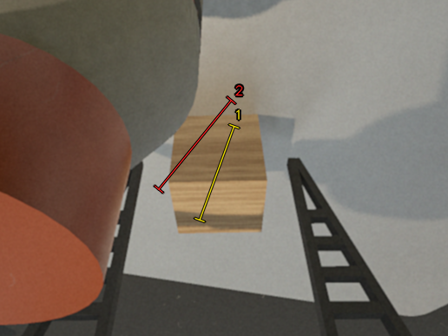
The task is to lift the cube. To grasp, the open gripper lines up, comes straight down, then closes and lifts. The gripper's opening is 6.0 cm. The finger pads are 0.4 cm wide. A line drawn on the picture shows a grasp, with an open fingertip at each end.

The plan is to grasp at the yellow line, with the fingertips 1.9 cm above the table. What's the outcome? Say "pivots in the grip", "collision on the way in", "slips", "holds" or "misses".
holds
